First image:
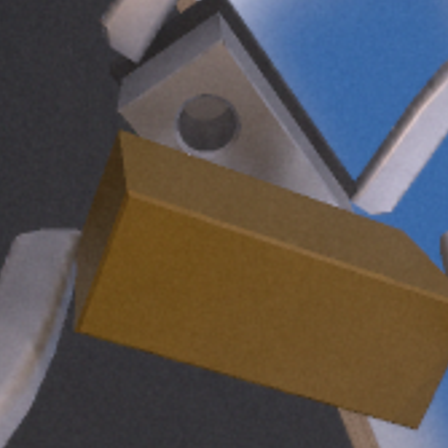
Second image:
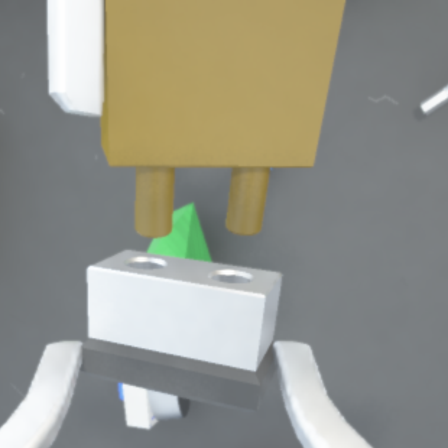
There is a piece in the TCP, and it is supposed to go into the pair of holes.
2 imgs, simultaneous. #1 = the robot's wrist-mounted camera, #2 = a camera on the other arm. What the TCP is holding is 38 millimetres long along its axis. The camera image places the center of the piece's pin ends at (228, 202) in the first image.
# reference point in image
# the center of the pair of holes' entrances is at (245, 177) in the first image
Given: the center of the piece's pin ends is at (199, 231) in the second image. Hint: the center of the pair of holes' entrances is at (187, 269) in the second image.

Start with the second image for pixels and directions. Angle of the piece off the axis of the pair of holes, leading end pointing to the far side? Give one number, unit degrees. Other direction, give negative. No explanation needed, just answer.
+9
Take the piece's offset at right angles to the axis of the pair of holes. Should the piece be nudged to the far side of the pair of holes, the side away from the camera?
No
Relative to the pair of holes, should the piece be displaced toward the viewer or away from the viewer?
Toward the viewer
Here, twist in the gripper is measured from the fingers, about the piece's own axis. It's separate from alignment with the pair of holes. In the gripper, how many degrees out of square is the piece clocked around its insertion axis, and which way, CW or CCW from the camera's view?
22° CW
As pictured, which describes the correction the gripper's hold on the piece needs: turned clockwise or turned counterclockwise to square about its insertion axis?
It needs to be turned counterclockwise.
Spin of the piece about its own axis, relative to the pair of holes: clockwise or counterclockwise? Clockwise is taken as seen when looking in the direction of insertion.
Counterclockwise
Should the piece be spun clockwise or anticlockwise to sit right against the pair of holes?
clockwise
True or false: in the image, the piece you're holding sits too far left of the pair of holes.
False
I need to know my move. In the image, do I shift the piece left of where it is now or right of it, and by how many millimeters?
Left of it, 2 mm
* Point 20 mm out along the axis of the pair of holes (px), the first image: (255, 243)
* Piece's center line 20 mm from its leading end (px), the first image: (252, 254)
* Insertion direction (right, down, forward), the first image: [-0.09, -0.46, 0.88]
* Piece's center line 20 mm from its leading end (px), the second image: (208, 119)
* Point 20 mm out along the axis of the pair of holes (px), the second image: (194, 161)
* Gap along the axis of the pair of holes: 7 mm
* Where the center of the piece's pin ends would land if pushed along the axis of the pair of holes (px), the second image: (196, 267)
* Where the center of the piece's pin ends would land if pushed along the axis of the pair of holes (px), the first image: (226, 180)
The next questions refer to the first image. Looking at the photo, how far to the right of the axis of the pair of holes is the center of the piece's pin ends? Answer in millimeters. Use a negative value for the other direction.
-3
